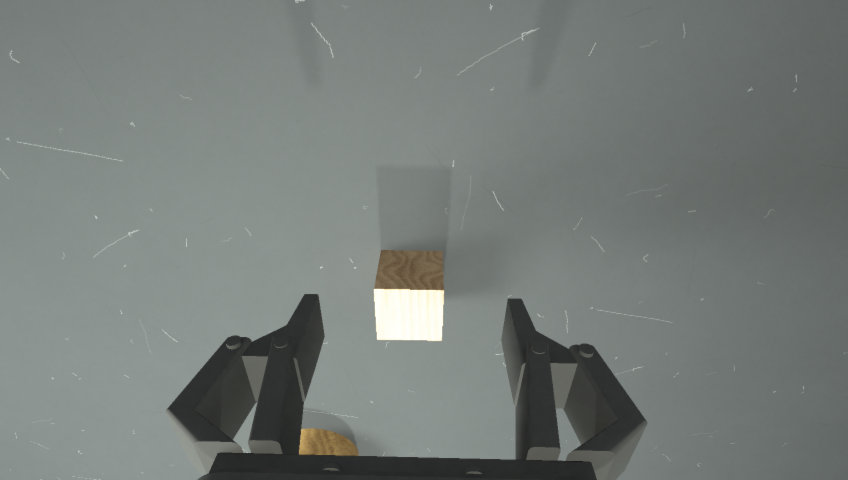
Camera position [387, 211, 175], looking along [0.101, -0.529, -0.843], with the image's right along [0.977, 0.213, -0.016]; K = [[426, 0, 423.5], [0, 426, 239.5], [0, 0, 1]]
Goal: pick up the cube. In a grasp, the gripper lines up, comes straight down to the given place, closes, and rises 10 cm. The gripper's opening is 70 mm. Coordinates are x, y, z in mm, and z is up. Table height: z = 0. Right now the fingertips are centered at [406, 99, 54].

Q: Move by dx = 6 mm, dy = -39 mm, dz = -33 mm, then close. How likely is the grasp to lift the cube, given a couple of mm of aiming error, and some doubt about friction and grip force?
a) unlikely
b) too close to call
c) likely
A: c

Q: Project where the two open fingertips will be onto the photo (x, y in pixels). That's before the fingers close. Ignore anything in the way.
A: [340, 328] and [481, 331]

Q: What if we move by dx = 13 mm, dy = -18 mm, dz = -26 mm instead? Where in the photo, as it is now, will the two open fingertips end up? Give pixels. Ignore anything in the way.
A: [359, 311] and [511, 315]

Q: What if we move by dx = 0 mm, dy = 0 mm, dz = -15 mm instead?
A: [329, 291] and [499, 295]

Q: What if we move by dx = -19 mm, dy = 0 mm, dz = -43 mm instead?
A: [300, 245] and [451, 248]

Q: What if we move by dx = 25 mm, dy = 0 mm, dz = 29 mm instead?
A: [377, 389] and [588, 394]

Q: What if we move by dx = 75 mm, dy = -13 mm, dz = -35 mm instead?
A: [489, 312] and [633, 316]

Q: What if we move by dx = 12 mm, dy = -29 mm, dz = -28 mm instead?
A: [355, 325] and [501, 328]

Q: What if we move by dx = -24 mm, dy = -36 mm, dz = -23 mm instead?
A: [275, 330] and [424, 333]
